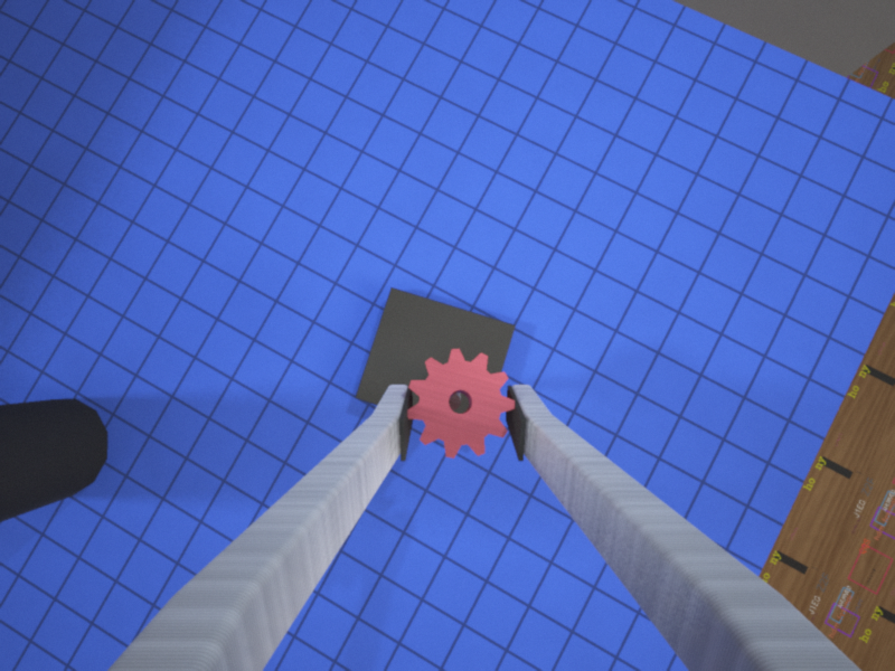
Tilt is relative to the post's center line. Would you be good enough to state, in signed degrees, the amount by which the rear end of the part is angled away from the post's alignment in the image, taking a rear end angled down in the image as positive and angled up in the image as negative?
-9°
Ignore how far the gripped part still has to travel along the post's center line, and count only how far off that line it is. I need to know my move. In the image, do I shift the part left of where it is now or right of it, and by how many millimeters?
Left of it, 2.7 mm
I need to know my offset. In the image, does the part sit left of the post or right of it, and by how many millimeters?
Right of it, 2.7 mm
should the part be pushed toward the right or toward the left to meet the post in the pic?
toward the left
